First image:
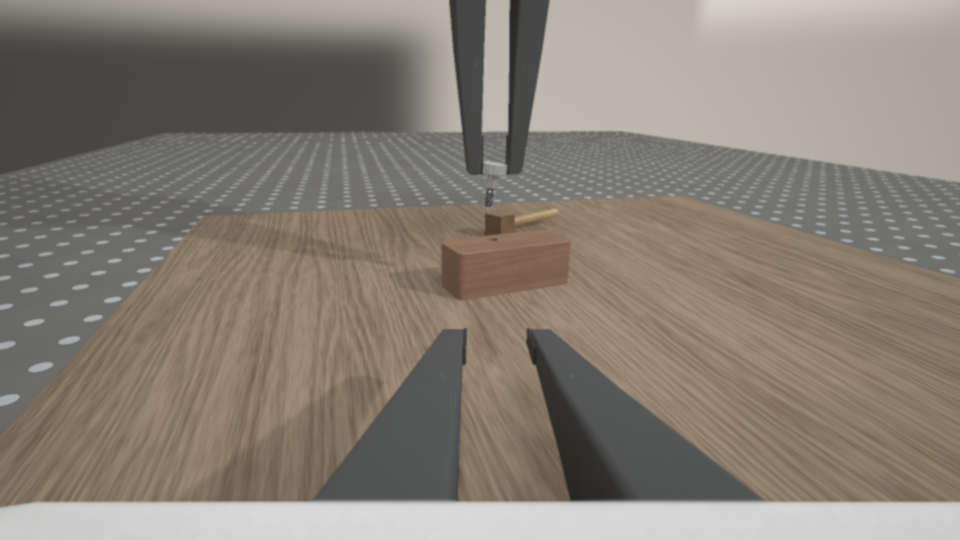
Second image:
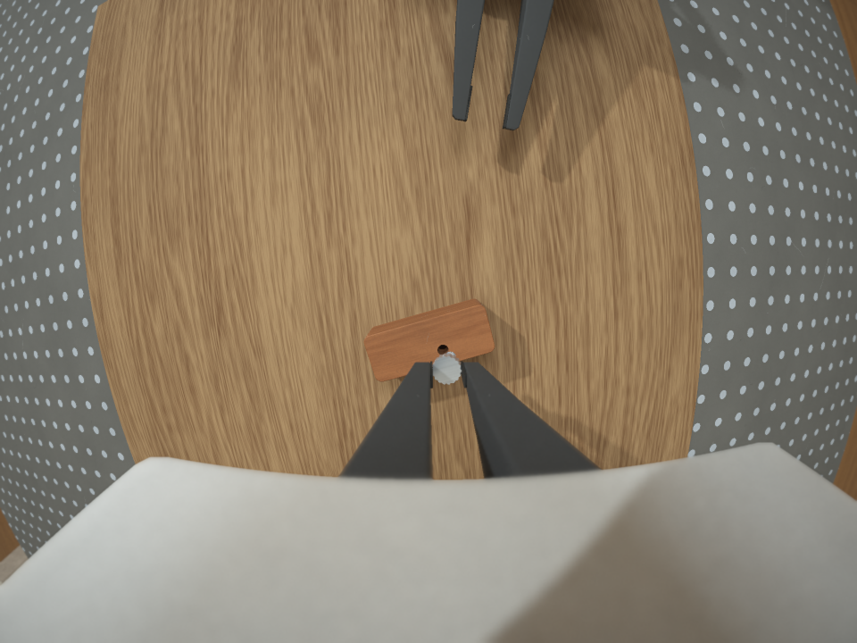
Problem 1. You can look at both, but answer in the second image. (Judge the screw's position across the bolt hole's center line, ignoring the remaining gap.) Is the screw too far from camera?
No
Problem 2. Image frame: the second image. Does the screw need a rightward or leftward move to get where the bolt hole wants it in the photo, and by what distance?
Leftward, 3.0 mm
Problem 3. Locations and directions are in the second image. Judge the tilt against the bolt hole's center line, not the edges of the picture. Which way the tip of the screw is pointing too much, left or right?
It points too much to the right.
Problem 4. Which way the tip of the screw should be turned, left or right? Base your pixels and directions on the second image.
It should be turned to the left.
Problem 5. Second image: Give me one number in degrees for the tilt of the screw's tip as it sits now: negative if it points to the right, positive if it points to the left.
-7°
